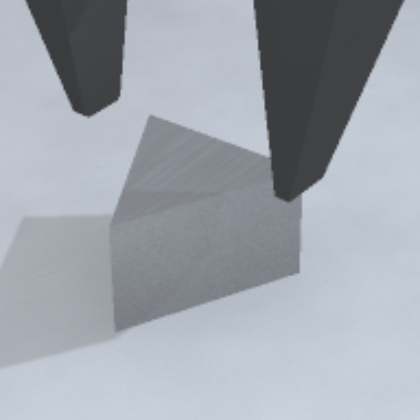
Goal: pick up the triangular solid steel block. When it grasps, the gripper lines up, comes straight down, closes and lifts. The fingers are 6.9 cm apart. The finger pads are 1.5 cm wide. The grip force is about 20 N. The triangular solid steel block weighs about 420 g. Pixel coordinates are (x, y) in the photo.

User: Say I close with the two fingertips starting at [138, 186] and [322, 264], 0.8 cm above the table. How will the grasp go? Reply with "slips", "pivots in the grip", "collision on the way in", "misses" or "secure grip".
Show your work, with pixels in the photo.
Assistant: Way in: clear.
The fingers overlap it by 2.8 cm from their tips.
Width at the pads: 5.3 cm
Once gripped, the pads press on it head-on.
Weight: about 420 g
Center of mass: [188, 220], 1.6 cm horizontally from the middle of where it's gripped
The pads can hold that.
Answer: secure grip
